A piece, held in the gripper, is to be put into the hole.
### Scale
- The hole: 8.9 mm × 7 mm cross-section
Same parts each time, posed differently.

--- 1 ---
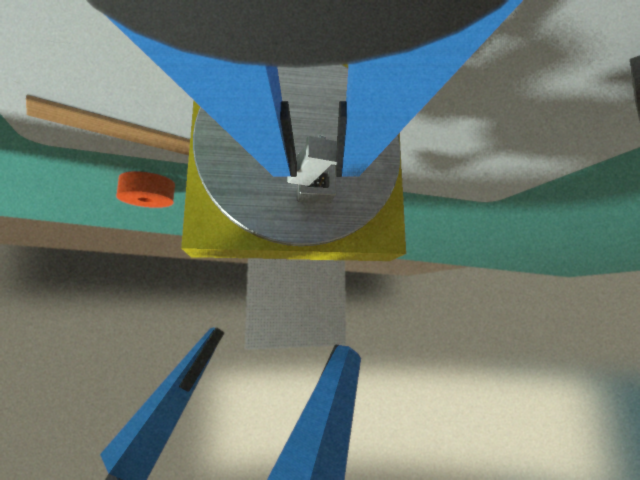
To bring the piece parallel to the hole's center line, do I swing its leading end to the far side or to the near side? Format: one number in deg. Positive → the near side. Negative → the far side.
-4
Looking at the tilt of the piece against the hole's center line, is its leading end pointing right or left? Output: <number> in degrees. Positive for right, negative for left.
-13
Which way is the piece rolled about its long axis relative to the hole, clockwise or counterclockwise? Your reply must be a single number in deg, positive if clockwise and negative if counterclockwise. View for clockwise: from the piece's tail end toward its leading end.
0
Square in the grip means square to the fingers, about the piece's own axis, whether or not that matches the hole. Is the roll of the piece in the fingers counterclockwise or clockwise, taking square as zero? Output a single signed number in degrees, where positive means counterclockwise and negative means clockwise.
0
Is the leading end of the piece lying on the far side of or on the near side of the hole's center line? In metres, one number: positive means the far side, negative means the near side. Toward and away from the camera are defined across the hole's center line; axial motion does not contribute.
-0.0044
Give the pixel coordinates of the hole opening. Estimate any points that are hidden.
x=317, y=178

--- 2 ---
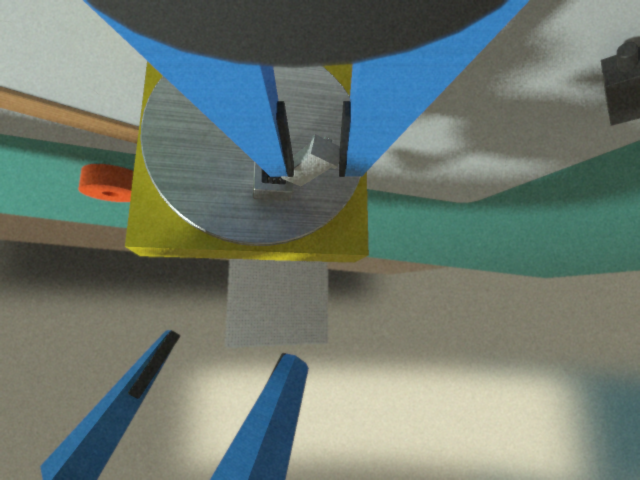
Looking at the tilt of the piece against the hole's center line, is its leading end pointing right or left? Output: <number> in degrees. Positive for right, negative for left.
-19
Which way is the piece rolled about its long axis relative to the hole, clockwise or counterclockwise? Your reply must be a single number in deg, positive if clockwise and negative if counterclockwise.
12
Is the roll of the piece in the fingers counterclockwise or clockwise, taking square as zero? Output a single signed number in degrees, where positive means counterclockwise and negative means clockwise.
-12
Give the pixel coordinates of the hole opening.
x=274, y=174

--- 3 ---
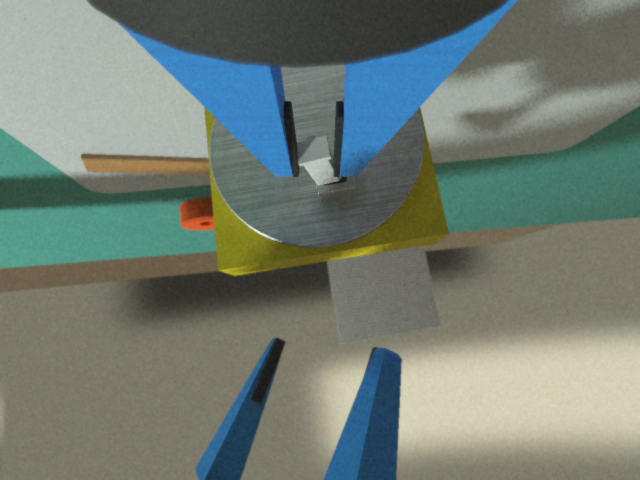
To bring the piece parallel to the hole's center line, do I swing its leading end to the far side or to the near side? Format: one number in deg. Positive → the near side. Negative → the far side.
1
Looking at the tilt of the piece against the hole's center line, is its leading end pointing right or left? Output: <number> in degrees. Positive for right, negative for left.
7
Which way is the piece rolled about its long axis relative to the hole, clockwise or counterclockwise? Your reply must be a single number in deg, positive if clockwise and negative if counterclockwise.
-1
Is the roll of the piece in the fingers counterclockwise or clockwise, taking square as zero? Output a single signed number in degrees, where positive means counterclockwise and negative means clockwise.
10
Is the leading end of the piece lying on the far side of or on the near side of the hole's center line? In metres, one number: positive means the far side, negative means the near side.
0.0000
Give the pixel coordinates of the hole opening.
x=333, y=174

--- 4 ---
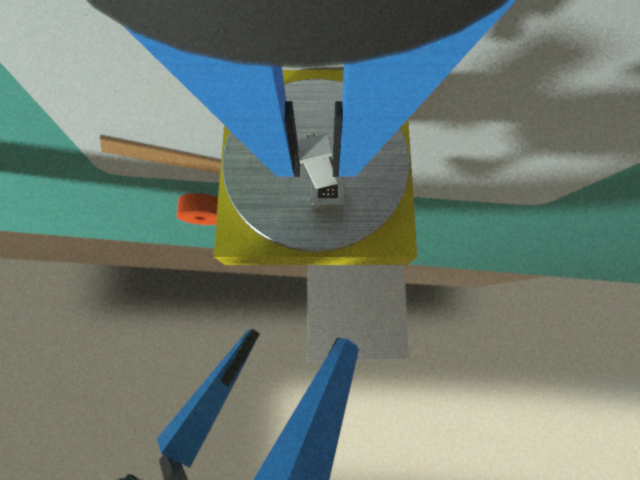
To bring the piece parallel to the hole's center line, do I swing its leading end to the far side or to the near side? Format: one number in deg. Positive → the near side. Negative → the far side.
-1
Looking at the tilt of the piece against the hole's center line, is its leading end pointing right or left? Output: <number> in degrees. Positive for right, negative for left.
9
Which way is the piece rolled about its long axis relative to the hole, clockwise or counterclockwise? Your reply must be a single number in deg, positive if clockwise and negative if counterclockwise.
-11
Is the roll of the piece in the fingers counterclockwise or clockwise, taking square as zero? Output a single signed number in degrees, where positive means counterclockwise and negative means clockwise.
11
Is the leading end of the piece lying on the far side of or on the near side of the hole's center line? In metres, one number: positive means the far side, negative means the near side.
-0.0046
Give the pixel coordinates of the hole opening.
x=327, y=190

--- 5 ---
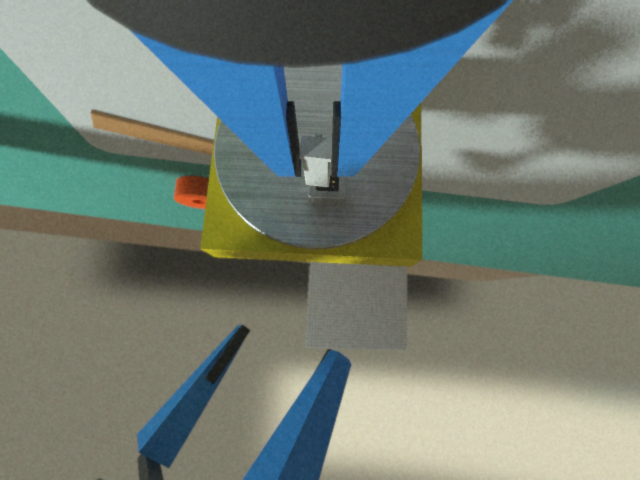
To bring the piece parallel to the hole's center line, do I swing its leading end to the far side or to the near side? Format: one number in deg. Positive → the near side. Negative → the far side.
-2
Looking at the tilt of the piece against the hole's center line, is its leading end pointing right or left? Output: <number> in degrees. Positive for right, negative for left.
0
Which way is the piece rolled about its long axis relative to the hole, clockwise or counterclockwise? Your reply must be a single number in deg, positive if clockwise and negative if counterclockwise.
4
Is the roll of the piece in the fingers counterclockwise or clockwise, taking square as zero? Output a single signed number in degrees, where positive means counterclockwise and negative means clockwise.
-7
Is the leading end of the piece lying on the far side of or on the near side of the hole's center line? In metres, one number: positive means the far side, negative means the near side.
-0.0013
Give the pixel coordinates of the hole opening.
x=327, y=182

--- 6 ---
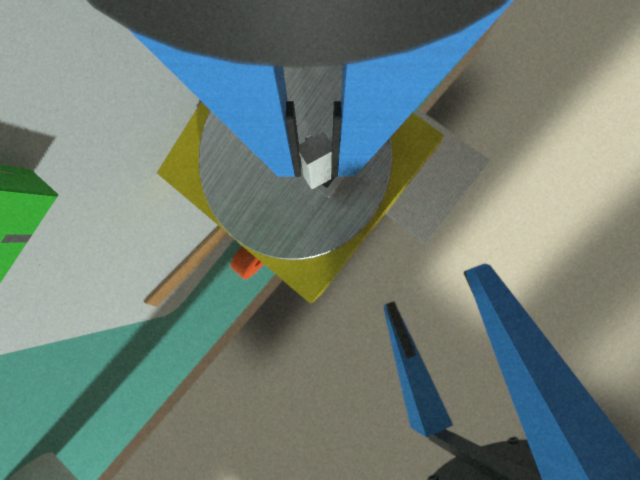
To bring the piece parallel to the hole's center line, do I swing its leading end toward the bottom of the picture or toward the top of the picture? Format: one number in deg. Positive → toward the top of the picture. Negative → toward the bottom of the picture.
17
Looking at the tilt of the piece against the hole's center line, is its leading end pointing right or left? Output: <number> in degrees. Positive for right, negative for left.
-13
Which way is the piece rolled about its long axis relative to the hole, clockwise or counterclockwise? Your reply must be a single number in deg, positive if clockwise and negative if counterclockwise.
20
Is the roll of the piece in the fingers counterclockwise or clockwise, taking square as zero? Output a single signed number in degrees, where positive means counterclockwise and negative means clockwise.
30
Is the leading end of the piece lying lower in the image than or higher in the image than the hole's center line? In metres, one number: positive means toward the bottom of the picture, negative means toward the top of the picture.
0.0021
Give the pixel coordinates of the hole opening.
x=327, y=174

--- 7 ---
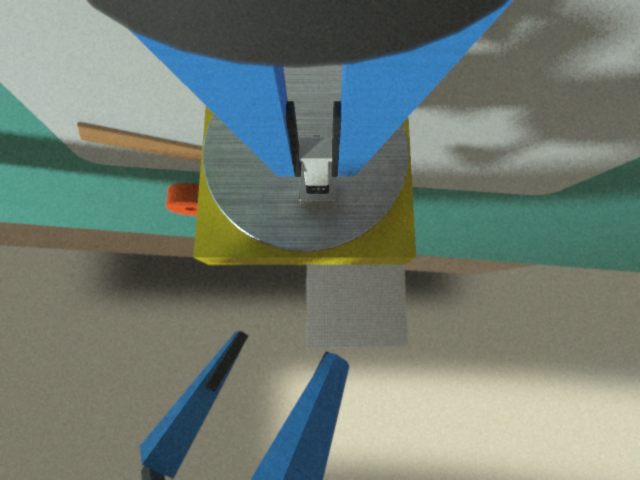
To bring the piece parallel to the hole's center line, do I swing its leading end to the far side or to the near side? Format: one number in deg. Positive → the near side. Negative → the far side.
0
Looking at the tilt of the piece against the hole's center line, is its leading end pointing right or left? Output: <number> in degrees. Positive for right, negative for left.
0
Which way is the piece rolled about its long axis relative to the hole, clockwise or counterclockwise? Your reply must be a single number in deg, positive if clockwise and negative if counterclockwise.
0
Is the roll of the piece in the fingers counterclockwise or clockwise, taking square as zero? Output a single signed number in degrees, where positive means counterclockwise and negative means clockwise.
0
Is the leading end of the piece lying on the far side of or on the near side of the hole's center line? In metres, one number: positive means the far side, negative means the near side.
0.0000
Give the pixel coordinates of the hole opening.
x=317, y=185

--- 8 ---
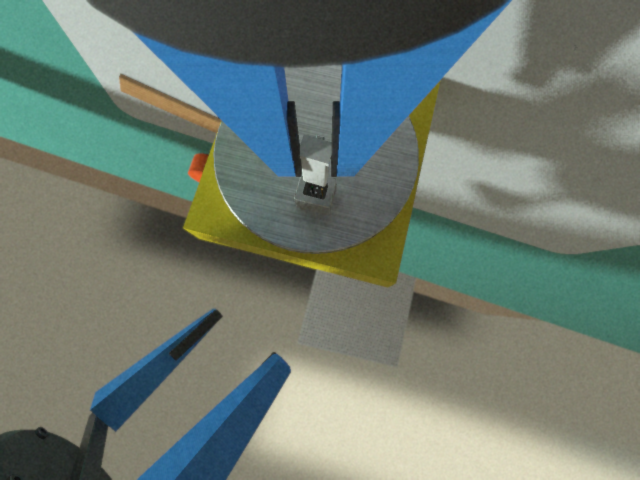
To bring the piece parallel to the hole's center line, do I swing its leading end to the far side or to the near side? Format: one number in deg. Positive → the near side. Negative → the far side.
2
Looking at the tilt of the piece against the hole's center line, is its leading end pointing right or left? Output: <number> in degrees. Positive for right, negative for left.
-1
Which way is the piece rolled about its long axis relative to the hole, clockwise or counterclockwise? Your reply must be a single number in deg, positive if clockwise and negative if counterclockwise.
2
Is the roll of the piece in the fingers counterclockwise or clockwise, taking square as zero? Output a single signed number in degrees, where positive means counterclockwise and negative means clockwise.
-17
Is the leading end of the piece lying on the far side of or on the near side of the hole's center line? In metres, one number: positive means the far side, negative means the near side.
0.0017
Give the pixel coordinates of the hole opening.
x=315, y=188
